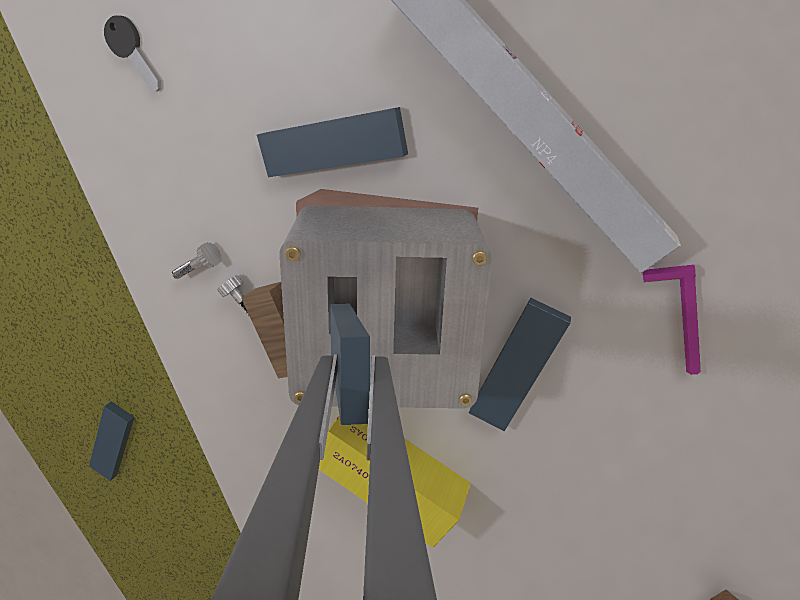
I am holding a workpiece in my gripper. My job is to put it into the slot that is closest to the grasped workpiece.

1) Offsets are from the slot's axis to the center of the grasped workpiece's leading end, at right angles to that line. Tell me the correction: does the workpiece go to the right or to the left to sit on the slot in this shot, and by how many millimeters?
To the left, 1 millimeter
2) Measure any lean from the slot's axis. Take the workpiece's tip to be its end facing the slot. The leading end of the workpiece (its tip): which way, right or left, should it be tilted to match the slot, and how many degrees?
Right, 4°
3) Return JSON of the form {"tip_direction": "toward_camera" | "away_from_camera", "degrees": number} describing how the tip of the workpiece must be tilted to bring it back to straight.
{"tip_direction": "toward_camera", "degrees": 21}
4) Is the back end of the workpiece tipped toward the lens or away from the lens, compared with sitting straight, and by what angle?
Toward the lens, 21°
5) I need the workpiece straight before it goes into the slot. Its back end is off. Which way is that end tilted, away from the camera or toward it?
Toward the camera.
